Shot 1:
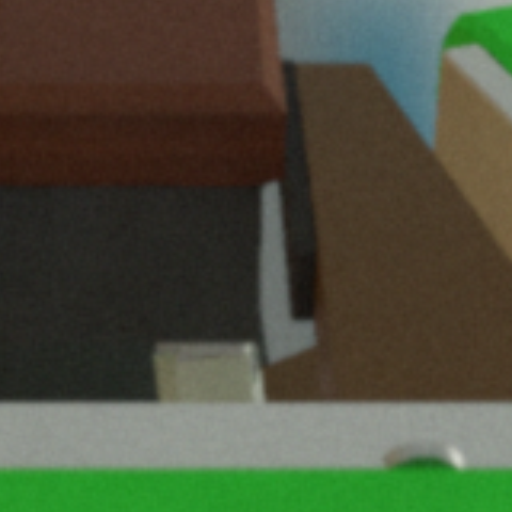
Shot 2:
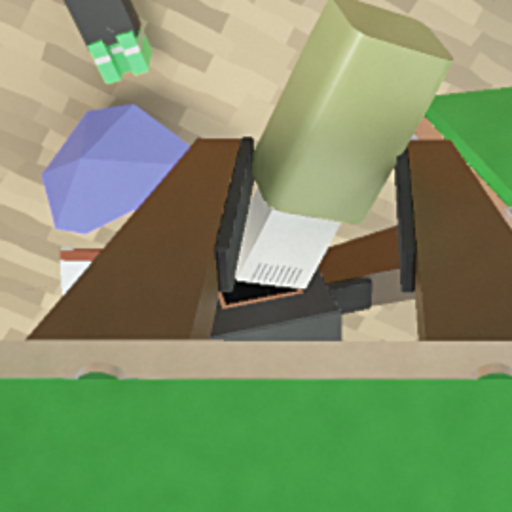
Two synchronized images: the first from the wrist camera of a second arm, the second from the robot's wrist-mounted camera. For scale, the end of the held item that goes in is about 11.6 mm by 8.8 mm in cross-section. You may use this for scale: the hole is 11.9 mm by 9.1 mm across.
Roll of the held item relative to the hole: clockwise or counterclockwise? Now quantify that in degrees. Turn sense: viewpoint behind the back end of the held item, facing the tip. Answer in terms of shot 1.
Counterclockwise, 3°

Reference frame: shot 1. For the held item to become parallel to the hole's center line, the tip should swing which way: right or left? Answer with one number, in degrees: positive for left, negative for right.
-7

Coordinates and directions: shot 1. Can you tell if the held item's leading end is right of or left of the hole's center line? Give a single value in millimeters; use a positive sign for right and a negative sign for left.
7.3

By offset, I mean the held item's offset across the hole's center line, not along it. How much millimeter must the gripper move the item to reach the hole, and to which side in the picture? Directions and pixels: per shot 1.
7.3 mm to the left

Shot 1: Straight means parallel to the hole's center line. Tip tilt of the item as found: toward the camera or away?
As found, the tip is tilted 24° away from the camera.

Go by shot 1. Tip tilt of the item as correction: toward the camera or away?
As correction, the tip should be tilted 24° toward the camera.
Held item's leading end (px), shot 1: (214, 338)
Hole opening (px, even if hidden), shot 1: (133, 269)
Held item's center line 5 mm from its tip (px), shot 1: (222, 391)
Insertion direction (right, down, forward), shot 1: [0.00, -0.86, -0.52]
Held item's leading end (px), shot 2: (265, 270)
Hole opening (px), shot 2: (257, 286)
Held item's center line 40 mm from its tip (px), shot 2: (380, 49)
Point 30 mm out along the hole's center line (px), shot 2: (247, 121)
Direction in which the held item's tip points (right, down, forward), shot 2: [-0.44, 0.78, 0.44]
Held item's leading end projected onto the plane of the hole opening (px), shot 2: (267, 312)
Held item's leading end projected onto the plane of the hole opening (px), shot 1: (215, 268)

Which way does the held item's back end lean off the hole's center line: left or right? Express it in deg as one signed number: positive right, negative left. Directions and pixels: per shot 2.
25

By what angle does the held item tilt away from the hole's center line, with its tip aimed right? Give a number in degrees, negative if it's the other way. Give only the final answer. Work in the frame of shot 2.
-25

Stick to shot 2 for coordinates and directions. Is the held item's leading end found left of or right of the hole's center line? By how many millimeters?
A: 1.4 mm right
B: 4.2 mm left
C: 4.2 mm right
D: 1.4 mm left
A

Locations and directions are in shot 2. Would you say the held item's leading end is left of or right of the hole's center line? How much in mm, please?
Right, 1.4 mm
